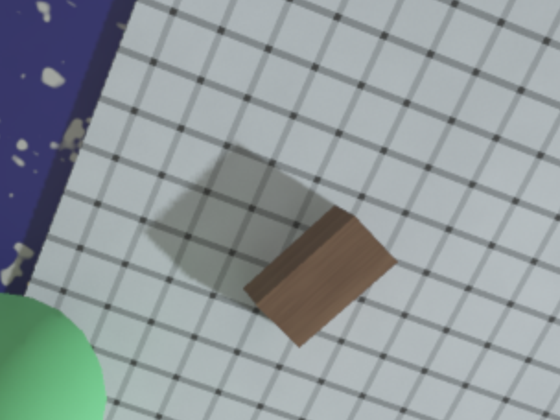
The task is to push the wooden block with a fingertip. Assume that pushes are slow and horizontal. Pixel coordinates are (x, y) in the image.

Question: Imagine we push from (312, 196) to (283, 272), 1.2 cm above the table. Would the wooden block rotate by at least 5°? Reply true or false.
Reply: true
